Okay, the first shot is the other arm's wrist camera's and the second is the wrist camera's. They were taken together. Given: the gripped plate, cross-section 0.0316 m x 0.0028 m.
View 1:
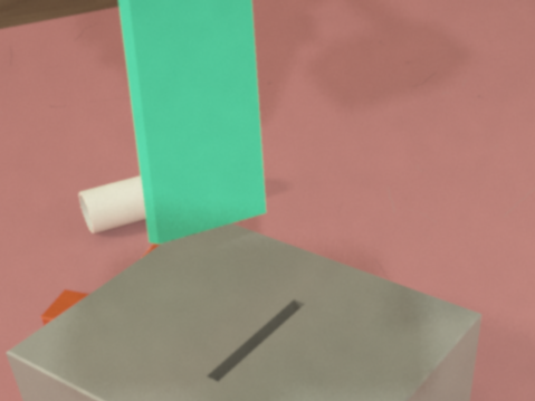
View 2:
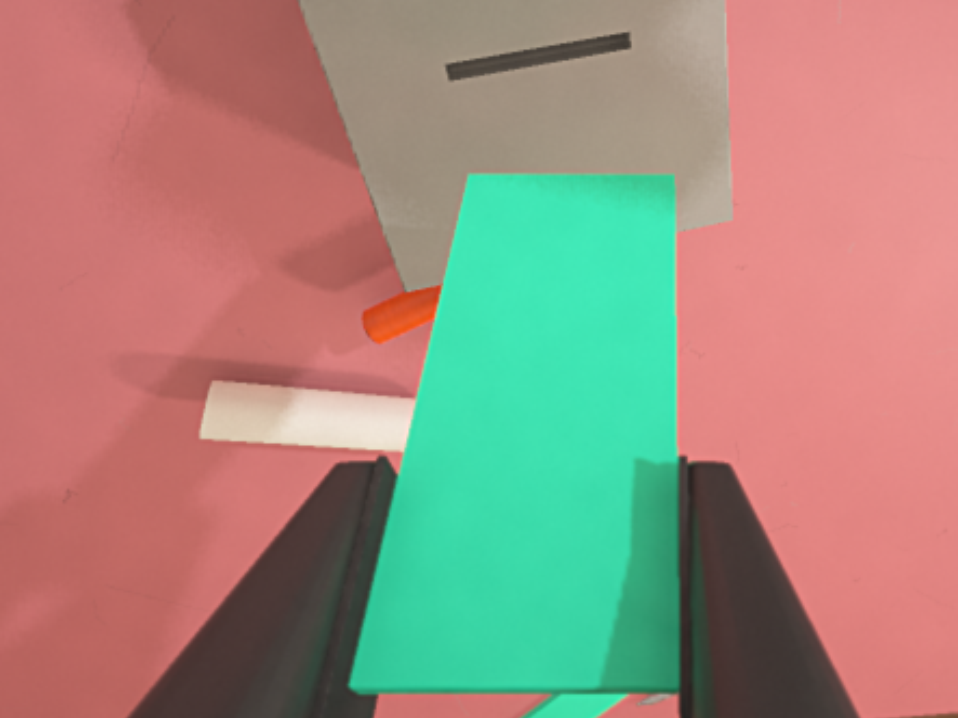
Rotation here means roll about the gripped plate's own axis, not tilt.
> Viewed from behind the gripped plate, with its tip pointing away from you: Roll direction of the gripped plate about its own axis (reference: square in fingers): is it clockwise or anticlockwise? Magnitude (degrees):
0°
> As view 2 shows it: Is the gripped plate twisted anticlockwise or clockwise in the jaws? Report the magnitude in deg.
0°
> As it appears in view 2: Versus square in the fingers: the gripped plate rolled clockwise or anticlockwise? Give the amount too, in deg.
0°
